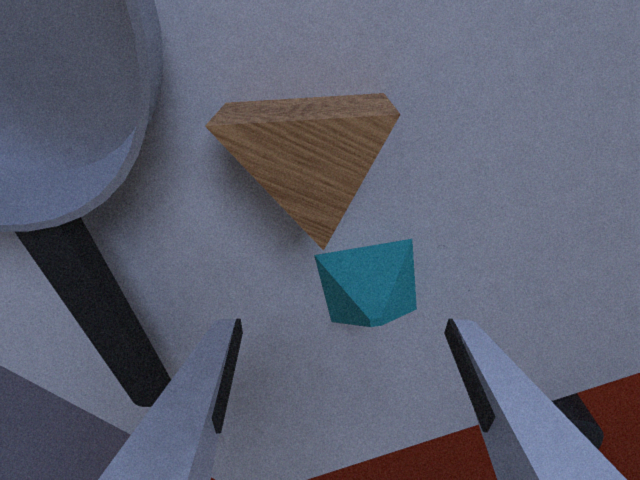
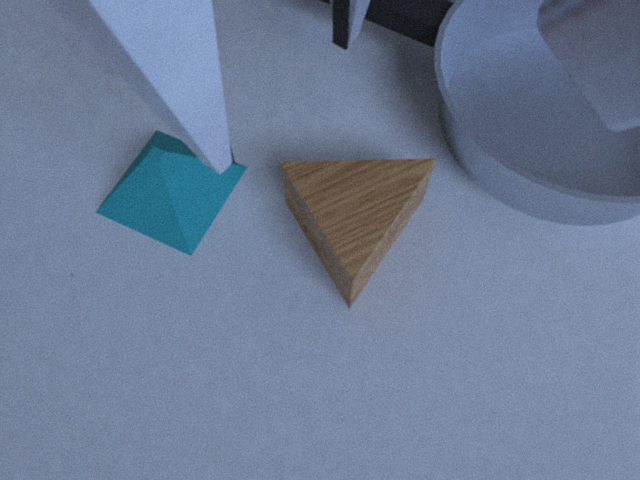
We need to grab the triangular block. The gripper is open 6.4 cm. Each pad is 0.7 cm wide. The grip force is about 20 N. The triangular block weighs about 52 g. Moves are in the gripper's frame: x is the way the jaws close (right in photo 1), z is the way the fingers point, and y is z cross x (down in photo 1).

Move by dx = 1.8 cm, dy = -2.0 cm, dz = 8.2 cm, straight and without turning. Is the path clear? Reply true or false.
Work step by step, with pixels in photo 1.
Path of the gripper's tip: (344, 325) to (371, 165)
Height above the table: 9.7 cm to 1.5 cm
After 6.3 cm, a finger hits the triangular block at (289, 203).
Answer: false

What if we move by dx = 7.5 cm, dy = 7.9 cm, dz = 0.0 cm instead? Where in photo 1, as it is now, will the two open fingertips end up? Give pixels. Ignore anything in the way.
(431, 450) and (575, 449)

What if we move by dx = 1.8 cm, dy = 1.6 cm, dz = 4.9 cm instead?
(304, 269) and (445, 269)

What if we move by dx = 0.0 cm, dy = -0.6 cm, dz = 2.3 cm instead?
(251, 264) and (429, 265)

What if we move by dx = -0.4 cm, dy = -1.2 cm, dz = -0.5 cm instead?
(219, 310) and (445, 310)

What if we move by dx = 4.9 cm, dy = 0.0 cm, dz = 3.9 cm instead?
(378, 252) and (534, 253)

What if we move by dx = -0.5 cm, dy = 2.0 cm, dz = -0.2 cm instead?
(232, 372) and (420, 371)

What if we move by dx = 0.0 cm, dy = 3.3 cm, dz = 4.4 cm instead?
(265, 303) and (402, 303)

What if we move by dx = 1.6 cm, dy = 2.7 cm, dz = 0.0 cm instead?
(294, 378) and (473, 377)
